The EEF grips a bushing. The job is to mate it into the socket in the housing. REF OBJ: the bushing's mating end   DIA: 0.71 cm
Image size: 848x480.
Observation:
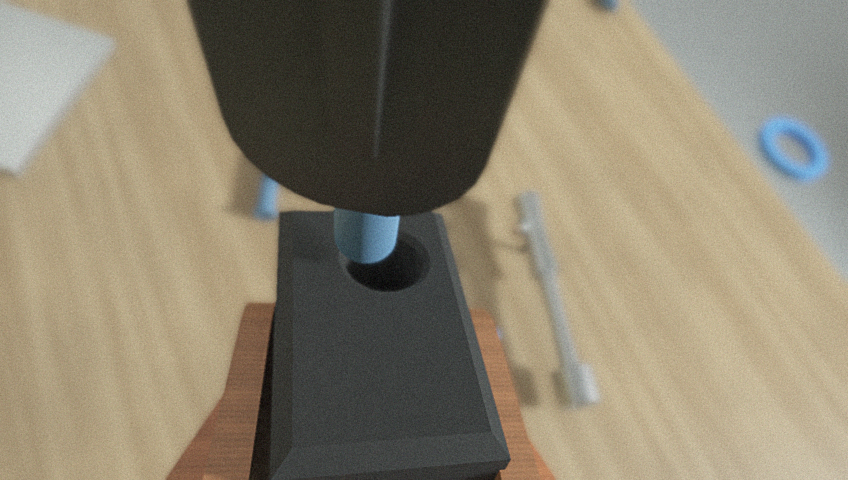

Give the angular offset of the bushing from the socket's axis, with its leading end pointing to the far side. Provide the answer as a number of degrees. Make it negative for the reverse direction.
+17

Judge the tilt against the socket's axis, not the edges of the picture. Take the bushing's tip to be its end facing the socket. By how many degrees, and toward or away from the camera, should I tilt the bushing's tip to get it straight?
17 degrees, toward the camera.

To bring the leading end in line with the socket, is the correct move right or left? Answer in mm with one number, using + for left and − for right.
-3

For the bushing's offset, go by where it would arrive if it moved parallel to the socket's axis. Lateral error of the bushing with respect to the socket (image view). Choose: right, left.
Left

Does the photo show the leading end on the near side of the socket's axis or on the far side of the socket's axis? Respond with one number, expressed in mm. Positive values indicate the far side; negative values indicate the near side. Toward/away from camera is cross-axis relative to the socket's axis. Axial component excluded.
0

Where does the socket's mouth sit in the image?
[385, 258]

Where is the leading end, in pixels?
[365, 236]

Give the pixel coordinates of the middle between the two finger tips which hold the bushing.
[370, 140]

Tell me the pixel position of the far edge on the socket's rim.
[388, 231]

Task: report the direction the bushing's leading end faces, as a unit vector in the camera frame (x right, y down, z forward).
[-0.12, 0.50, 0.86]

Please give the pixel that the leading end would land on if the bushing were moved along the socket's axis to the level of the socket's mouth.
[363, 253]
